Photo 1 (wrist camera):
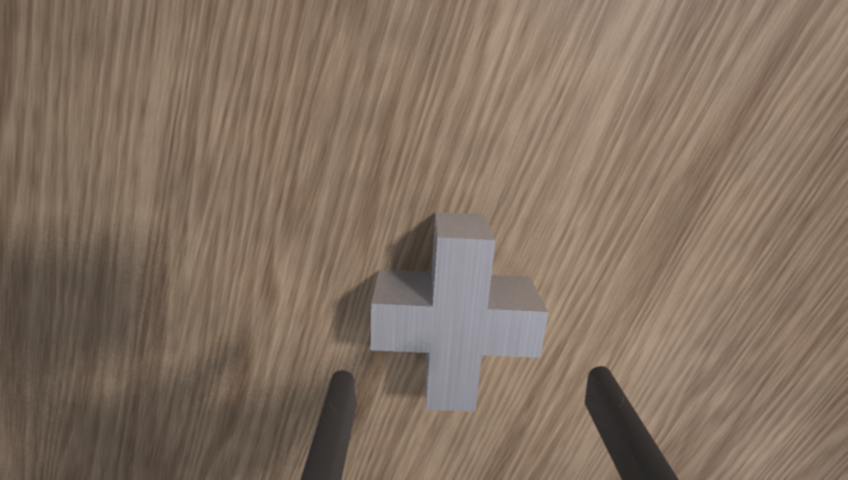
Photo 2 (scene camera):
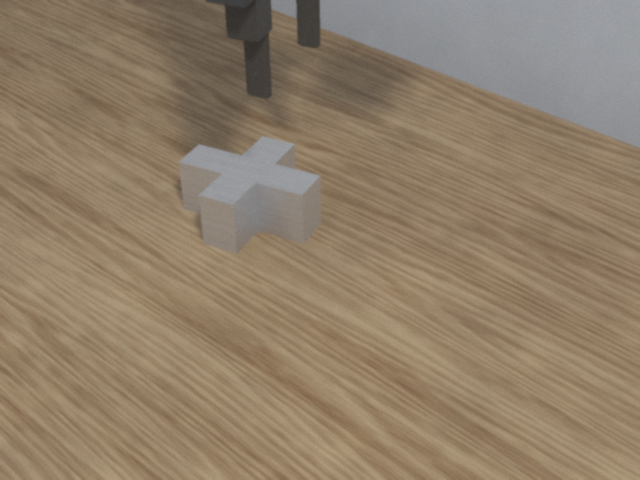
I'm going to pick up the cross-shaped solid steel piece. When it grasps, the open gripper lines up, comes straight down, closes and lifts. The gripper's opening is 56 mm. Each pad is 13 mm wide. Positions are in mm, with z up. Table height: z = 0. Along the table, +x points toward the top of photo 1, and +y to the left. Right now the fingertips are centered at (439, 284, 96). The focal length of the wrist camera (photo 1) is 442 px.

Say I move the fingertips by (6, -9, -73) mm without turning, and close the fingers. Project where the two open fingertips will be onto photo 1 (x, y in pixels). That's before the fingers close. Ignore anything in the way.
(404, 253) and (546, 250)

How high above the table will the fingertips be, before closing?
23 mm

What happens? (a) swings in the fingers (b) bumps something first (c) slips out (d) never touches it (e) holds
a

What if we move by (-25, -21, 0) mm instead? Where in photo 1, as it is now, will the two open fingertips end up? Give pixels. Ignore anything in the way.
(441, 464) and (653, 461)

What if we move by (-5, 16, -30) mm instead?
(320, 337) and (499, 334)

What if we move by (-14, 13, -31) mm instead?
(332, 359) and (506, 356)

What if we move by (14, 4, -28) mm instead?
(354, 285) and (544, 282)

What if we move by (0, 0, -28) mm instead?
(369, 328) and (553, 325)

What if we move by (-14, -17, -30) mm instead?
(426, 362) and (601, 360)
